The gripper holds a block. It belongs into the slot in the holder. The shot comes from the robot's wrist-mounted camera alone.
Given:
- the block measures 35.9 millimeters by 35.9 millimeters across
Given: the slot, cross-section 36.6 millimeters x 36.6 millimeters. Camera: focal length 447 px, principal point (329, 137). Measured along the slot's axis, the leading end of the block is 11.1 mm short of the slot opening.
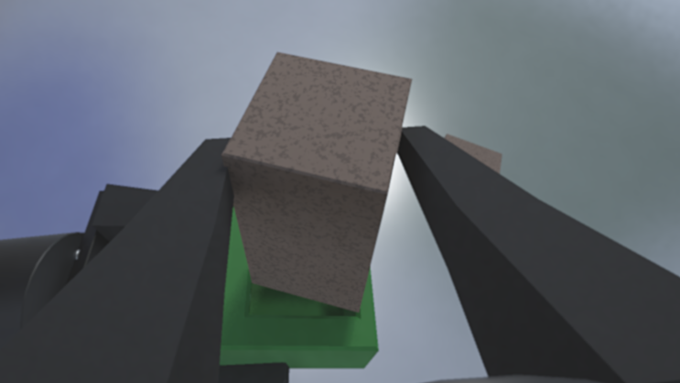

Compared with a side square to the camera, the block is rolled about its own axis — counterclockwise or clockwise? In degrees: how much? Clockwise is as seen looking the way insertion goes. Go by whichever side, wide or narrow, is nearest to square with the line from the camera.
Clockwise, 13°
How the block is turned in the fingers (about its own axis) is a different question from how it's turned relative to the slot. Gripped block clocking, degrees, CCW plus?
-21°
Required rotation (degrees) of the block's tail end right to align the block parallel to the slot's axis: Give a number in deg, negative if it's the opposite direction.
7
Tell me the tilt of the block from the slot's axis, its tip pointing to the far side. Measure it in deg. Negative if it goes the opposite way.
2
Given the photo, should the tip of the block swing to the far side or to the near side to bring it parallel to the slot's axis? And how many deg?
Near side, 2°
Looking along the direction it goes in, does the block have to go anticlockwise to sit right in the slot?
Yes
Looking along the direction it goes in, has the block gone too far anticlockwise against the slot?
No
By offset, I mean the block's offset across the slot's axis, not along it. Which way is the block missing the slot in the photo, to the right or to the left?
It's missing it to the right.
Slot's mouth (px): (303, 262)
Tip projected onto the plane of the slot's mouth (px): (315, 262)
